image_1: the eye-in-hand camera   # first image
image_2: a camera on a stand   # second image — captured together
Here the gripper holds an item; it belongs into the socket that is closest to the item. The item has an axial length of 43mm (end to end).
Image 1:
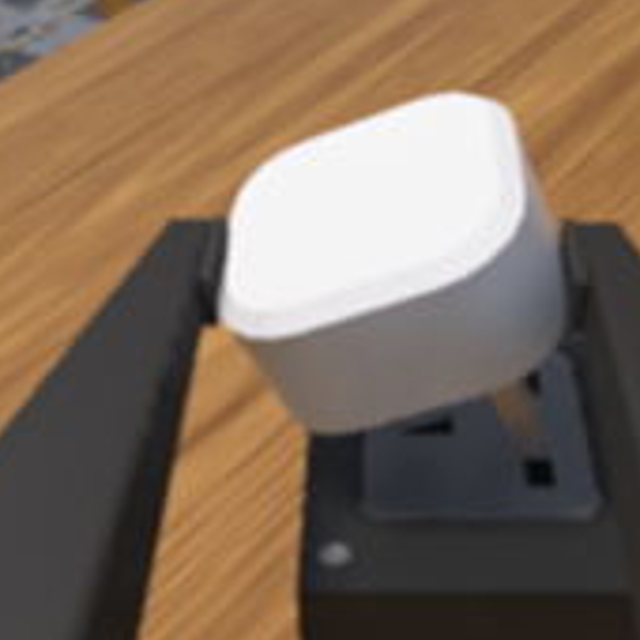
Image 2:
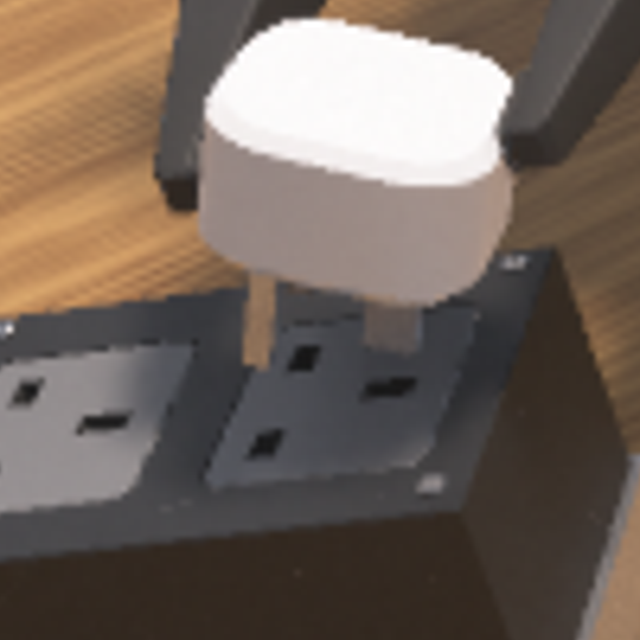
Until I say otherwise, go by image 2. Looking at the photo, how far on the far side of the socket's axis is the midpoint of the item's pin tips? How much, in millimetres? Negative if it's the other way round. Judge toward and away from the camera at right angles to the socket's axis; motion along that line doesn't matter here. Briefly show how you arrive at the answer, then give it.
Image 2: tip at (343, 336), socket at (343, 393)
Image 1: tip at (468, 404), socket at (473, 425)
Let g be the gap along the axis, d the offset away from image 2's camera, and s the offset to the right in image 2
s ≈ 3.2 mm
In image 2 it looks 8.1 mm out along the axis: 0.86 g + 0.51 d = 8.1
In image 1 it looks 3.1 mm out along the axis: 0.76 g - 0.55 d - 0.35 s = 3.1
Solving: g = 7.7 mm, d = 2.9 mm
So: +2.9

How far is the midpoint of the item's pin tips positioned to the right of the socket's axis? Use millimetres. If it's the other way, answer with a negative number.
+3.2
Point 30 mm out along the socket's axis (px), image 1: (484, 269)
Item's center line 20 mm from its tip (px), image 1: (421, 315)
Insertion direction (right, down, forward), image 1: [0.00, 0.78, 0.62]
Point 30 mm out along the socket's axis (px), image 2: (278, 231)
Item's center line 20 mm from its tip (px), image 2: (355, 223)
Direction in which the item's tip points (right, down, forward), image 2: [-0.17, 0.82, 0.54]
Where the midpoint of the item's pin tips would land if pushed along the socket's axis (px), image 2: (359, 376)
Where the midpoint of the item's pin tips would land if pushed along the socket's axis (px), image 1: (465, 442)

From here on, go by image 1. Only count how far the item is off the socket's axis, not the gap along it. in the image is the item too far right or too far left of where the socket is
too far left

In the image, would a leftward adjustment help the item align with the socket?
No
